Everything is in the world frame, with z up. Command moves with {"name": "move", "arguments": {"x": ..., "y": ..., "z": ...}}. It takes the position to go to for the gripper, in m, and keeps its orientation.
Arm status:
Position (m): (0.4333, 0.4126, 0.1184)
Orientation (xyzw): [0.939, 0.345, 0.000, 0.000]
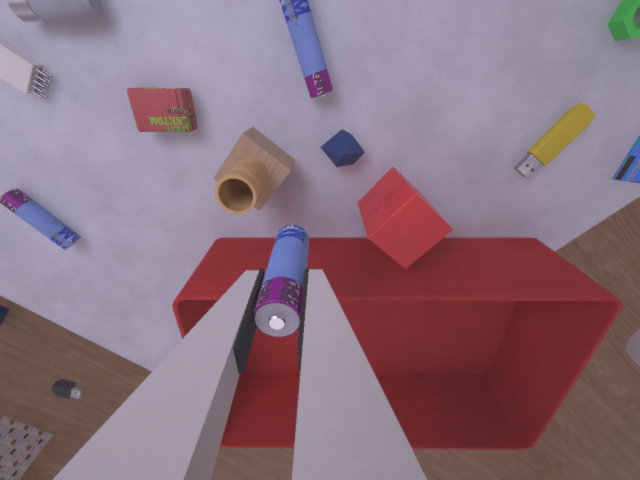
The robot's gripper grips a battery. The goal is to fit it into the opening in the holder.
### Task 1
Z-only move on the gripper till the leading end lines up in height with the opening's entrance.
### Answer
{"name": "move", "arguments": {"x": 0.4333, "y": 0.4126, "z": 0.0943}}
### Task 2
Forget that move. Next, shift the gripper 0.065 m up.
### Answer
{"name": "move", "arguments": {"x": 0.4333, "y": 0.4126, "z": 0.1834}}
